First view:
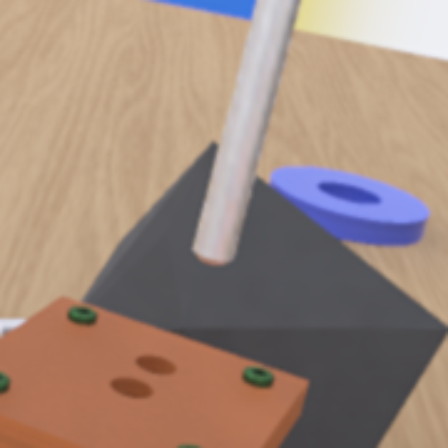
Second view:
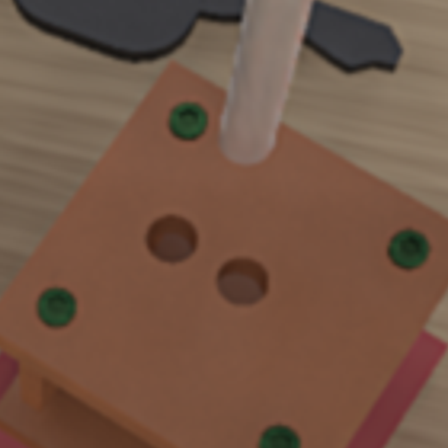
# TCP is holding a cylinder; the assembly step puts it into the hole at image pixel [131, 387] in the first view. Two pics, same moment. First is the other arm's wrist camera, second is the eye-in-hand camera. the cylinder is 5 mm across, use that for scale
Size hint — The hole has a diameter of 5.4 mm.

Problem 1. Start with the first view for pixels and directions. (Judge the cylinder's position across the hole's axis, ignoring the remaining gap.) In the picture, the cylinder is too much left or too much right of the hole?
Too much right
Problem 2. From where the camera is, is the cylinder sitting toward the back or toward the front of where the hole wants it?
back
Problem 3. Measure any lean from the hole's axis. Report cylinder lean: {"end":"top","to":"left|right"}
{"end":"top","to":"right"}
